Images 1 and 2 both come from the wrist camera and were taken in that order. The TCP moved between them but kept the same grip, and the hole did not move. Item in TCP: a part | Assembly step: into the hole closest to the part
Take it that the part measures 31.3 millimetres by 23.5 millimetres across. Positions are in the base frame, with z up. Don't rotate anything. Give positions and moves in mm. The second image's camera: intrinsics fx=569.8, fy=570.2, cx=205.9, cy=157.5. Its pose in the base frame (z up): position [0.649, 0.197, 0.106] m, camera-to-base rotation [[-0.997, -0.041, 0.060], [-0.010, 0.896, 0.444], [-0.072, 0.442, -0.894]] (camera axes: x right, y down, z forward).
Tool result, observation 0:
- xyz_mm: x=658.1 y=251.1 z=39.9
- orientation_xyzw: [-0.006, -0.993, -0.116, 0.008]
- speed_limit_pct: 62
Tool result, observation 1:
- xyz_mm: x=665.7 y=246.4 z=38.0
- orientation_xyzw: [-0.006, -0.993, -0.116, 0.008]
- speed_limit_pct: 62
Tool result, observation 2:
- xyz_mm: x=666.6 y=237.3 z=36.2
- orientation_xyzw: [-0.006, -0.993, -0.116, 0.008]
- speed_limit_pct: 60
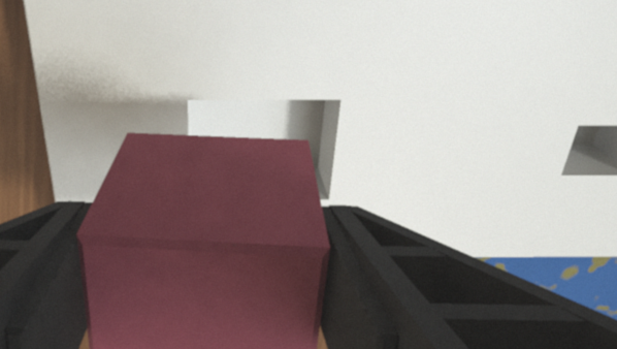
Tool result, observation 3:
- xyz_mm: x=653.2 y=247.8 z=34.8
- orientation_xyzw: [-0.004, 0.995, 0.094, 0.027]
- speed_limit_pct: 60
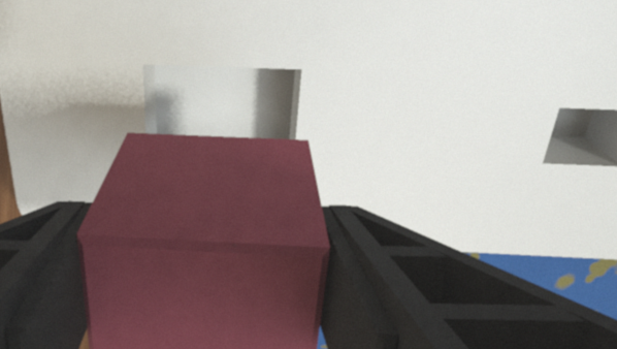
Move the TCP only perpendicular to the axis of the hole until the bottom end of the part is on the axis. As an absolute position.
x=653.9 y=246.6 z=34.8
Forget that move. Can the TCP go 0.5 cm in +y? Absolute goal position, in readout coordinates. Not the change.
x=653.2 y=252.8 z=34.8
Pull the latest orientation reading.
[-0.004, 0.995, 0.094, 0.027]
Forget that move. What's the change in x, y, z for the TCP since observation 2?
x=-13.4 y=10.5 z=-1.4
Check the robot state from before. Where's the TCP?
x=653.2 y=247.8 z=34.8
